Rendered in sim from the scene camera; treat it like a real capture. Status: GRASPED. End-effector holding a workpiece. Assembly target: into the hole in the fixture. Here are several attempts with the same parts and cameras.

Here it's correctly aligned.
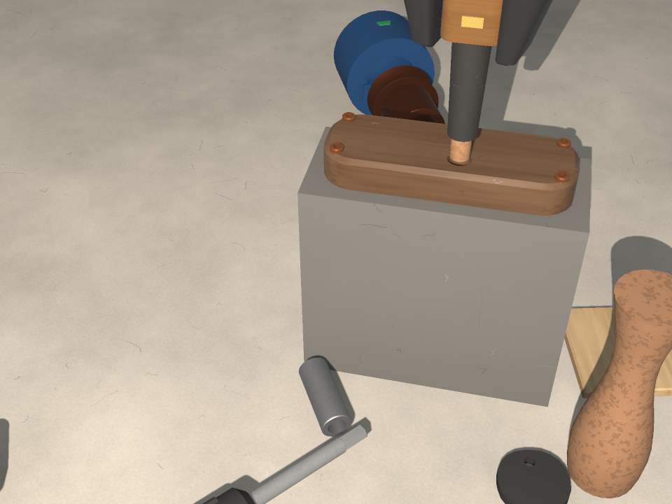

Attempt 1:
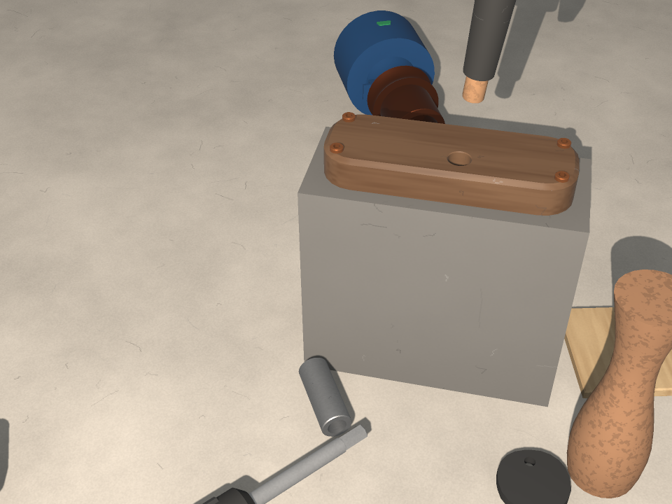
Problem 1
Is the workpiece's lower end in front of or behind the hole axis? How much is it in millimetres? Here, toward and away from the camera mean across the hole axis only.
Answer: in front, 3.0 mm

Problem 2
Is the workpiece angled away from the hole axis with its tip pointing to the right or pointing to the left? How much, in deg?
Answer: left, 5.4°

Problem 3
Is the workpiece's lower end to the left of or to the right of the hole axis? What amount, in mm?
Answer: right, 2.1 mm

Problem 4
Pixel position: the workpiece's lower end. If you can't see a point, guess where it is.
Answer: (473, 97)

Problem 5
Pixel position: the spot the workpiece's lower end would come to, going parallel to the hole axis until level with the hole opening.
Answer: (465, 164)

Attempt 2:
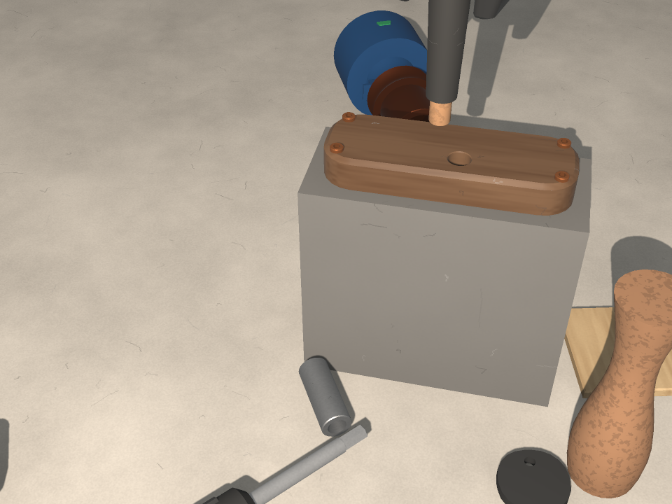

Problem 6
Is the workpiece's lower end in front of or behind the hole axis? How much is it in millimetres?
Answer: in front, 4.5 mm

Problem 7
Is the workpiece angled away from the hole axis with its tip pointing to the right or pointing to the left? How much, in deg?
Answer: right, 0.1°

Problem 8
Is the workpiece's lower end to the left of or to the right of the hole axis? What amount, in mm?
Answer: left, 7.5 mm

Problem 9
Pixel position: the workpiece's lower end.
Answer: (439, 120)

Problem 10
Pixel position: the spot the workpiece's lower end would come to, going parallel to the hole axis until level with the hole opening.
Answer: (435, 164)

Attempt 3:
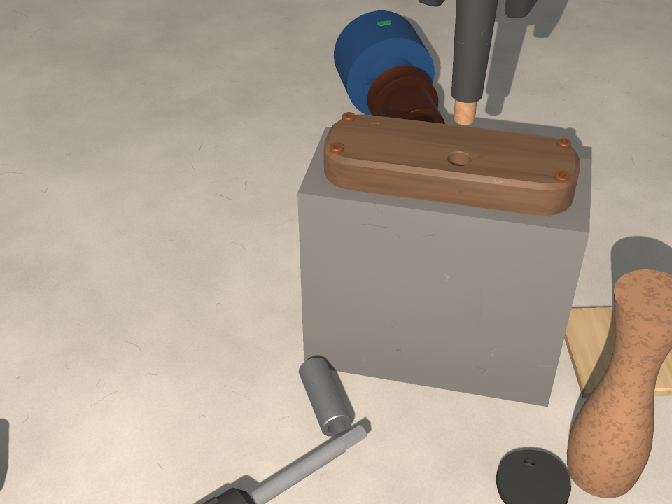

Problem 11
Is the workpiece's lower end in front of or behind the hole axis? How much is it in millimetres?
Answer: in front, 0.2 mm

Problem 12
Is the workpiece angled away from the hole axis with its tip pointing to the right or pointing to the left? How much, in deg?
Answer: left, 0.1°

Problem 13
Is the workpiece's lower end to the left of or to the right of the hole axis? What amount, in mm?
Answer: right, 0.1 mm

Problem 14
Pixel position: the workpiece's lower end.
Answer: (464, 119)

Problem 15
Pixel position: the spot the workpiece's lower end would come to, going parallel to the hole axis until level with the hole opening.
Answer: (459, 158)
